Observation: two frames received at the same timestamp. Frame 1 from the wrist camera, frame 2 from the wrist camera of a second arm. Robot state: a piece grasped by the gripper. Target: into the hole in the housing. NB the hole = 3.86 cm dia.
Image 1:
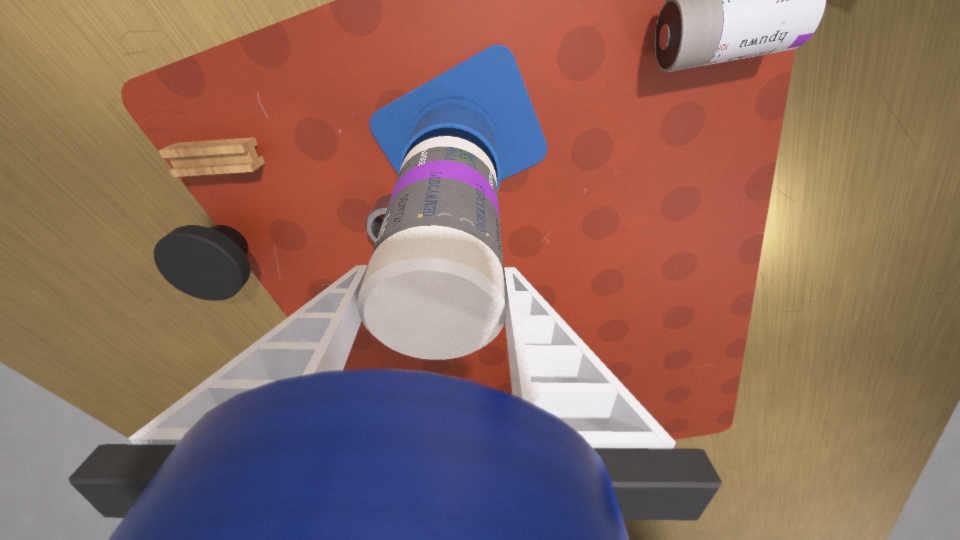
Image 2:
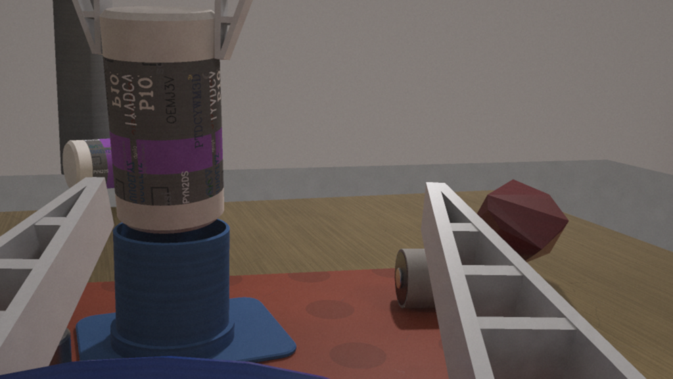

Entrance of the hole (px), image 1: (449, 177)
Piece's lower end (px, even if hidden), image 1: (448, 181)
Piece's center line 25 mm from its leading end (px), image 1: (444, 216)
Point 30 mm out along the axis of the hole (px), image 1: (444, 209)
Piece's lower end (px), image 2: (171, 215)
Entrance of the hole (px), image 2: (172, 227)
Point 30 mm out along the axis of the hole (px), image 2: (171, 145)
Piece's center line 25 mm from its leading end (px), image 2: (168, 148)
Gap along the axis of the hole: 0.004 m
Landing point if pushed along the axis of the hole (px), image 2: (172, 227)
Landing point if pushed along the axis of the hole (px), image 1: (449, 176)
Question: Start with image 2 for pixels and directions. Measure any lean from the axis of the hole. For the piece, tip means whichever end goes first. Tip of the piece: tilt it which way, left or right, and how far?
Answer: 2.3° to the left
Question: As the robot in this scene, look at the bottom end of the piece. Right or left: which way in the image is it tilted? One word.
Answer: right
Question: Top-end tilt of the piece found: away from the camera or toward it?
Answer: The top end is tilted 6.5° toward the camera.
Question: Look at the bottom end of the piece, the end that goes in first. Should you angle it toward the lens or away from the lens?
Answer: toward
